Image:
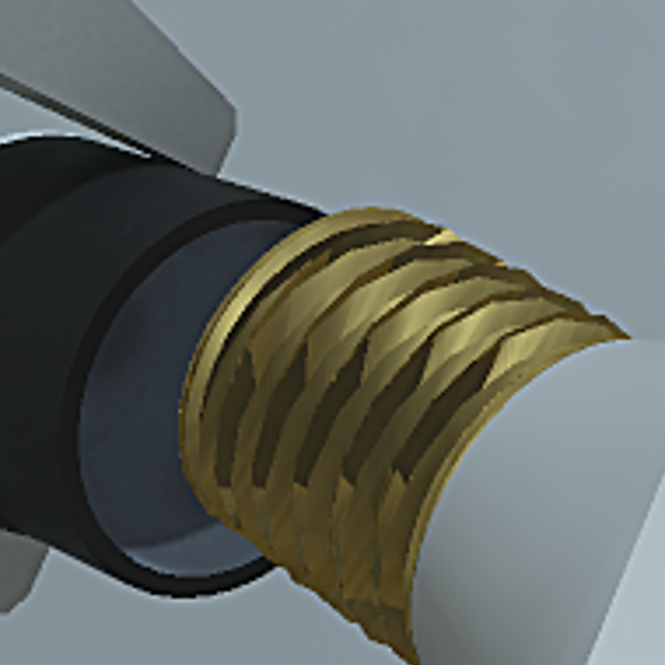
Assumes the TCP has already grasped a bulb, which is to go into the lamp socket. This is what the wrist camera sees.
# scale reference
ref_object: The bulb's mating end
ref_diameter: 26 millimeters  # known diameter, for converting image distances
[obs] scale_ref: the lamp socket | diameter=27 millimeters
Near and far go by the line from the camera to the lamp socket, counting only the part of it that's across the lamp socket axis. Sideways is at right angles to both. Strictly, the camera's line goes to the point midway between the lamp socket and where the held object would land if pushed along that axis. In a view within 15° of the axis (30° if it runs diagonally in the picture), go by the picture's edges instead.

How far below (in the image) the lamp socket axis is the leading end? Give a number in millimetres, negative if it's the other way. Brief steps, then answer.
Leading end at (321, 366), lamp socket at (236, 397)
Gap along the axis ≈ 9.9 mm
Pushed straight in, it lands at (236, 334)
Its miss has a component of 58.9 px up in the image
Scale that way ≈ 13.83 px/mm
Offset = 58.9 / 13.83 = 4.3 mm
Answer: -4.3

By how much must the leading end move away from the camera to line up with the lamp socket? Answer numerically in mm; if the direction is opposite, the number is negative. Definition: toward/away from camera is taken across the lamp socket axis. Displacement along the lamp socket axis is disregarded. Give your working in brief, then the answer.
Leading end at (321, 366), lamp socket at (236, 397)
Gap along the axis ≈ 9.9 mm
Pushed straight in, it lands at (236, 334)
Its miss has a component of 24.9 px towards the camera
Scale that way ≈ 10.28 px/mm
Offset = 24.9 / 10.28 = 2.4 mm
Answer: 2.4

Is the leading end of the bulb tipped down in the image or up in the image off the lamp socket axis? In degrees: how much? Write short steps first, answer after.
Leading end at (321, 366)
20 mm back along its center line: (506, 485)
If it were straight, that would be at (515, 436)
The difference has a component of 48.3 px down in the image
At about 15.44 px/mm, that's 48.3 / 15.44 = 3.1 mm
Its rear end leans asin(3.1 / 20) = 9° that way, so its leading end points up in the image
Answer: Up, 9°
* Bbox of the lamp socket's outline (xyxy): [79, 220, 375, 575]
